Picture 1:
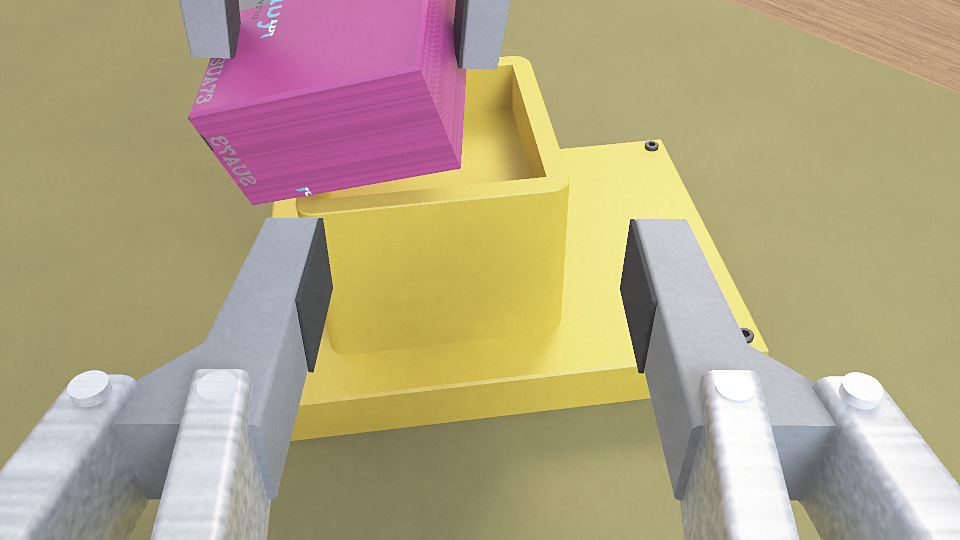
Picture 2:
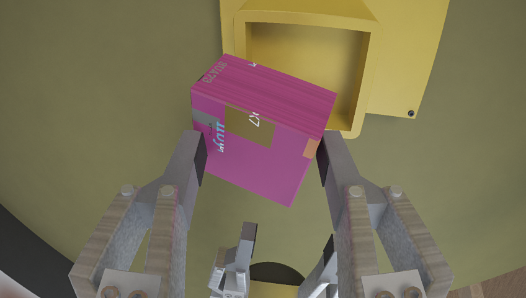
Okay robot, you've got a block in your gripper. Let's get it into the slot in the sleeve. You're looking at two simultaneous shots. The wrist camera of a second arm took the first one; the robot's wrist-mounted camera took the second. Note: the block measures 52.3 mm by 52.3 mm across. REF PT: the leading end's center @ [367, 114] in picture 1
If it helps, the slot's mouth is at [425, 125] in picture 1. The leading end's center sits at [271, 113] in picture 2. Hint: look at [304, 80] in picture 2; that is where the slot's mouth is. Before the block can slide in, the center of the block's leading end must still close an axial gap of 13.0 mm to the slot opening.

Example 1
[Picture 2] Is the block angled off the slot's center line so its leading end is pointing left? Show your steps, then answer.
Leading end at [271, 113]
20 mm back along its center line: [254, 141]
If it were straight, that would be at [265, 139]
The difference has a component of 11.0 px left
At about 2.27 px/mm, that's 11.0 / 2.27 = 4.8 mm
Its tail end leans asin(4.8 / 20) = 14° that way, so its leading end points right
=> No
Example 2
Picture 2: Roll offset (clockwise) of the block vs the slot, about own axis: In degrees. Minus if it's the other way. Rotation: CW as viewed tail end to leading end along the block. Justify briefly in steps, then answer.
Across its leading end, its midline runs from [225, 95] to [319, 132]
Matched to the slot, that would run from [225, 102] to [321, 126]
So it's rolled about 10° clockwise
=> 10
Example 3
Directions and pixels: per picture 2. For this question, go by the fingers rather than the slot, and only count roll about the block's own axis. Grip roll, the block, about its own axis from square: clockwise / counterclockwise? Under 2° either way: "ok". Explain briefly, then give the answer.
Across its leading end, its midline runs from [225, 95] to [319, 132]
Square in the fingers, that would run from [225, 100] to [321, 127]
So it's rolled about 8° clockwise
=> Clockwise
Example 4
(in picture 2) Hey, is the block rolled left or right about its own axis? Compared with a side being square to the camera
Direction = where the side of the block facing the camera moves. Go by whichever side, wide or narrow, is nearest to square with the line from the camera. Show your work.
Across its leading end, its midline runs from [225, 95] to [319, 132]
Square to the camera, that would run from [226, 87] to [315, 139]
So it's rolled about 13° left
=> Left
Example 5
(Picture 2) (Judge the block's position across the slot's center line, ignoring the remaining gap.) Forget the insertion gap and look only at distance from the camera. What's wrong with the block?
Too far from the camera.
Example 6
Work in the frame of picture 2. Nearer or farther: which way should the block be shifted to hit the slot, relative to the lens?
Nearer
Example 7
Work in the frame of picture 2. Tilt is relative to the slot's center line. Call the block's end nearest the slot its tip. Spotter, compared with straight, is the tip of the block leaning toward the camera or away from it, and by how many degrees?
Toward the camera, 8°
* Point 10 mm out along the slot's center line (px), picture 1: [422, 93]
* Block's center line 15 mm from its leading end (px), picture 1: [344, 68]
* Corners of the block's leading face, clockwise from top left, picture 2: [227, 54], [335, 93], [306, 163], [223, 129]
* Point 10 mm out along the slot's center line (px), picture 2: [303, 90]
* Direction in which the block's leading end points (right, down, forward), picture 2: [0.38, -0.69, 0.61]
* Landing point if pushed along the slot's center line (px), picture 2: [274, 99]
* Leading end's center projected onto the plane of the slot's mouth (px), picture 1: [373, 156]
